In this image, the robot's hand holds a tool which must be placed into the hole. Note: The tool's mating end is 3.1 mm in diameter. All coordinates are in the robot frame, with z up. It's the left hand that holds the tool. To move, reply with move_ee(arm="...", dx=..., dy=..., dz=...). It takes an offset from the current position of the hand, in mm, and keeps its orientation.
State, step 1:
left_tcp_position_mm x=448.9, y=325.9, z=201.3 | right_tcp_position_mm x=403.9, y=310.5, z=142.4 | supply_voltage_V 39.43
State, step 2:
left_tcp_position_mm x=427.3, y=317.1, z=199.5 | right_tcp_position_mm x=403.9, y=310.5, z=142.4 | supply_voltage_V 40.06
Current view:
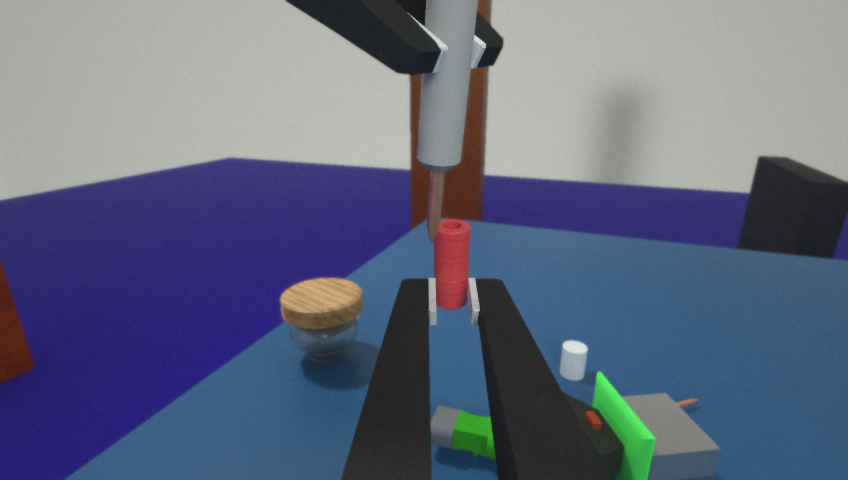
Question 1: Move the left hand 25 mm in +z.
move_ee(arm="left", dx=0.0, dy=0.0, dz=25.0)
